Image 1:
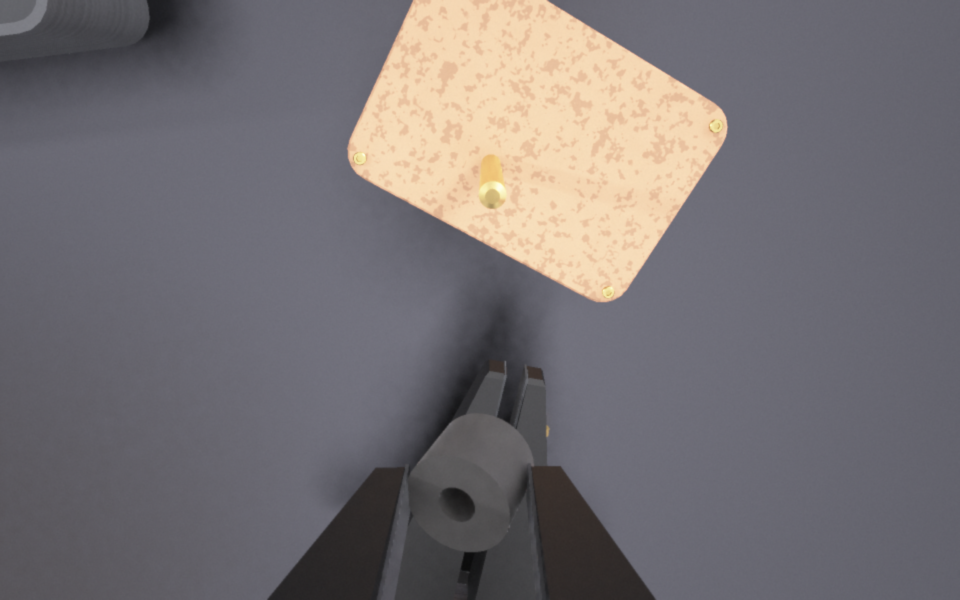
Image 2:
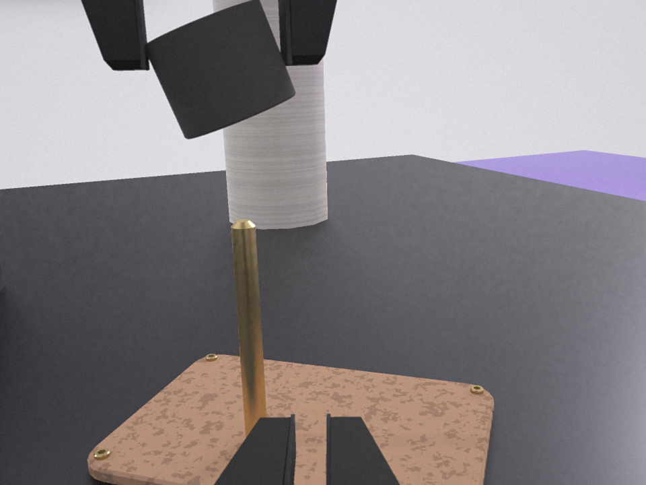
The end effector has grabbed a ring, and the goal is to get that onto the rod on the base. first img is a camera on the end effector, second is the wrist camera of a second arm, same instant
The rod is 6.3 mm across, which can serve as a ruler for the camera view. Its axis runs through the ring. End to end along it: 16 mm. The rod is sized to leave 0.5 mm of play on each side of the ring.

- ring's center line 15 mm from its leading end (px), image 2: x=204, y=29
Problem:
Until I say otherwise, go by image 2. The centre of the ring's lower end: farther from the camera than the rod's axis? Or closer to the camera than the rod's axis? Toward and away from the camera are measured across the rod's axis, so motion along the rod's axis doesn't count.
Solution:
closer
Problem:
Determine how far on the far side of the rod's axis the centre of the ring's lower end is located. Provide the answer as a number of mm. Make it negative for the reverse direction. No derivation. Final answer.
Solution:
-48.5
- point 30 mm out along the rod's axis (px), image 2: x=234, y=100
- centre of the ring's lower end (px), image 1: x=486, y=457
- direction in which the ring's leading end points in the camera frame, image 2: [0.36, 0.89, 0.29]
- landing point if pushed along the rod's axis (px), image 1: x=486, y=390
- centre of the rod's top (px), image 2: x=242, y=220
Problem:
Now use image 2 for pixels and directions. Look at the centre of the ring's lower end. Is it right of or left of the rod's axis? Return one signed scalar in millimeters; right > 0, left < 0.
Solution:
1.0
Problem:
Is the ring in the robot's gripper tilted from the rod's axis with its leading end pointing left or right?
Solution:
right
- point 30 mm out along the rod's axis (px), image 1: x=494, y=224
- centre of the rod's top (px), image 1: x=492, y=196
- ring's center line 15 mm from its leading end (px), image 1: x=458, y=501
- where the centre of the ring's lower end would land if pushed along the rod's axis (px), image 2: x=251, y=278
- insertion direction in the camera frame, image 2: [0.03, 0.97, 0.26]
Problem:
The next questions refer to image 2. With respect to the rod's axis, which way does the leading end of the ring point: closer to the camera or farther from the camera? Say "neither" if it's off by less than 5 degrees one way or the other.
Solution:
neither
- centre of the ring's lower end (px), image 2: x=241, y=116
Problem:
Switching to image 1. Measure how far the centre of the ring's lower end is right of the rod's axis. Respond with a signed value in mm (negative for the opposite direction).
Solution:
-2.0
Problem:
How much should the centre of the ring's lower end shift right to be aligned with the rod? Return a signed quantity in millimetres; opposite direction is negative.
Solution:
2.0
